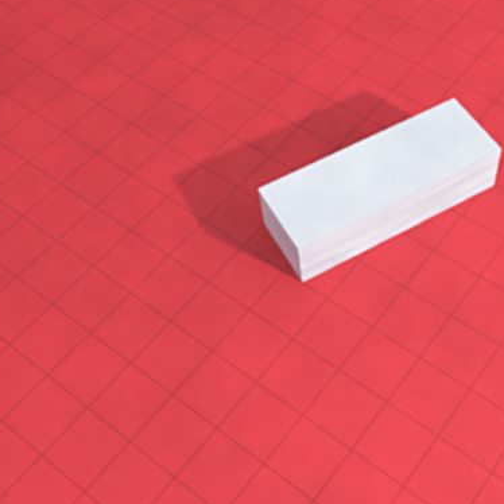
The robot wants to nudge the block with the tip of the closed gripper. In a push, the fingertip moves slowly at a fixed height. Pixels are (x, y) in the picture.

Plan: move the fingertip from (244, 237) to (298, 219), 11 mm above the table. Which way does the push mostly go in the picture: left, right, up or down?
right

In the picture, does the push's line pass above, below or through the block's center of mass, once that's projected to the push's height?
Through it

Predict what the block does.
It slides along with almost no turn.
